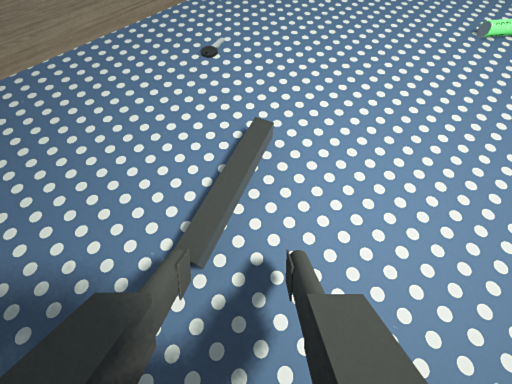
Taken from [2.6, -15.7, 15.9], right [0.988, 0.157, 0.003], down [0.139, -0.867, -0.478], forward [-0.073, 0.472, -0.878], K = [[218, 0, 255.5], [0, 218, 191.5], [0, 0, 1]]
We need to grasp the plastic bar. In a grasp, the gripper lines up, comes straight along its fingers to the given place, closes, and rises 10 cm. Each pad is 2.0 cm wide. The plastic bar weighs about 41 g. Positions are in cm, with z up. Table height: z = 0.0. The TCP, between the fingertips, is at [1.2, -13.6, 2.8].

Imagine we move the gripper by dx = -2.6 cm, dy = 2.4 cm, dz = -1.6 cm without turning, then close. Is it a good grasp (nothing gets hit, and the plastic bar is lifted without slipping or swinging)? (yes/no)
yes

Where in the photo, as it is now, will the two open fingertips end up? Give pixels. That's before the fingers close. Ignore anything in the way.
[170, 227] and [248, 228]

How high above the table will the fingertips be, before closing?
1.3 cm
